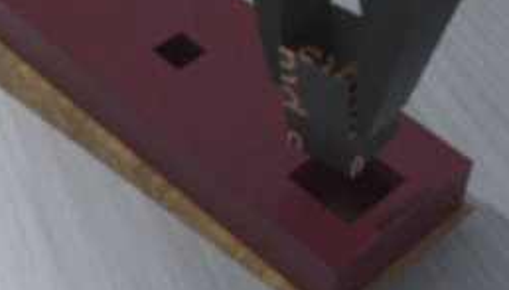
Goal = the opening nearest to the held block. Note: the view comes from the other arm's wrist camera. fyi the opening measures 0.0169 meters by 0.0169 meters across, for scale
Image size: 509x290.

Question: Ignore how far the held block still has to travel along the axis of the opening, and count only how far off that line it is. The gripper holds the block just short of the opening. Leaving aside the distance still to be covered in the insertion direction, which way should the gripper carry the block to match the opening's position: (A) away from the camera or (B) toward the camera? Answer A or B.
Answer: B

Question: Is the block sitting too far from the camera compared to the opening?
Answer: Yes

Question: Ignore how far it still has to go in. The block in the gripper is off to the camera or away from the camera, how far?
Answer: Away from the camera, 1.8 mm.

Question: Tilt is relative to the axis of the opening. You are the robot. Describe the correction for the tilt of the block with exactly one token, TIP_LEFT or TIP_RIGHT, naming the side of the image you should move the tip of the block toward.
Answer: TIP_LEFT

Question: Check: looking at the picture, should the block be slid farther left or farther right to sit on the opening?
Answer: Farther right

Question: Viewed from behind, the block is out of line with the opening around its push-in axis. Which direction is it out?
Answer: Counterclockwise
